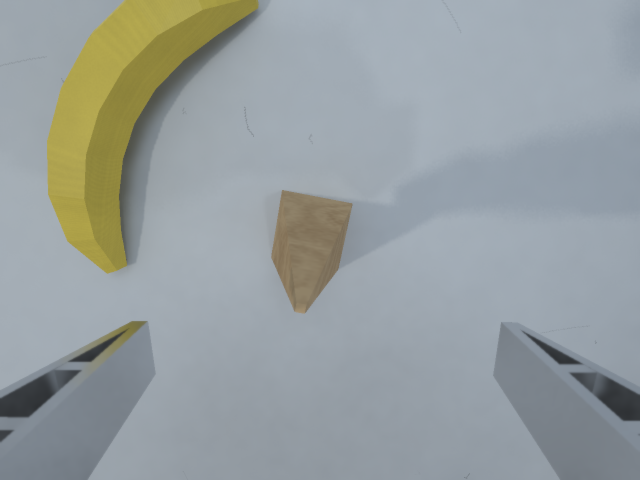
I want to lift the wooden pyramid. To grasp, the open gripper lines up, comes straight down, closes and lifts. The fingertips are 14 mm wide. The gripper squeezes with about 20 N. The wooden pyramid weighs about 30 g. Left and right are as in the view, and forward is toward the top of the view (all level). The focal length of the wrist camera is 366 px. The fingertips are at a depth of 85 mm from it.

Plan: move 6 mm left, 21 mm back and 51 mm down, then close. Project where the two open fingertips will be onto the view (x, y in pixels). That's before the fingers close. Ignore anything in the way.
(202, 321) and (411, 321)

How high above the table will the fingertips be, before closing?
68 mm

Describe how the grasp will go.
The fingers miss it, and close on air.
